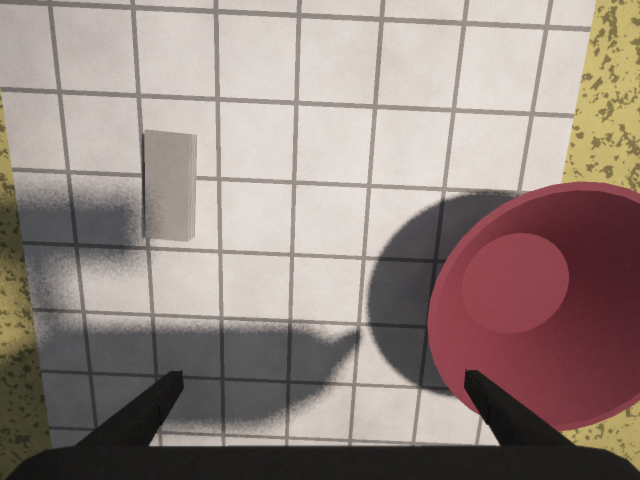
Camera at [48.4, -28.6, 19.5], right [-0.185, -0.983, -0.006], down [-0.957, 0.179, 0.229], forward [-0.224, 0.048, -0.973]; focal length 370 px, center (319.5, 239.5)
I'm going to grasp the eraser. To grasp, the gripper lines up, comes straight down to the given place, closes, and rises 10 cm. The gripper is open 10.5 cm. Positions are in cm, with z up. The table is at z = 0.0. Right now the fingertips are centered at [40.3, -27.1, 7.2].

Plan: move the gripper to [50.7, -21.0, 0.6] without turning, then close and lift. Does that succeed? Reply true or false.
true
